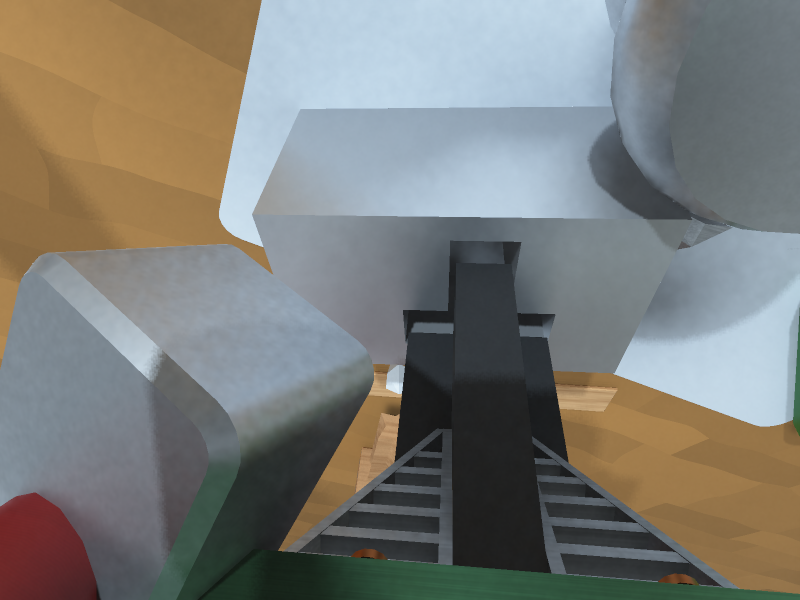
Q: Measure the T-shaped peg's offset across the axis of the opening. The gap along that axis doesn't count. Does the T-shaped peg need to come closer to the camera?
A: Yes.

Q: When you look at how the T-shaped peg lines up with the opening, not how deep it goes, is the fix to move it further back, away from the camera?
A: No

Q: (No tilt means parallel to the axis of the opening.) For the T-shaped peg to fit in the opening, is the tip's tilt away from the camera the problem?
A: Yes

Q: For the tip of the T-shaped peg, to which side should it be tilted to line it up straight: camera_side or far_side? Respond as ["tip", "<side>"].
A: ["tip", "camera_side"]

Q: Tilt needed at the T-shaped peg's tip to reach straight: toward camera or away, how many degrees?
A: Toward, 5°
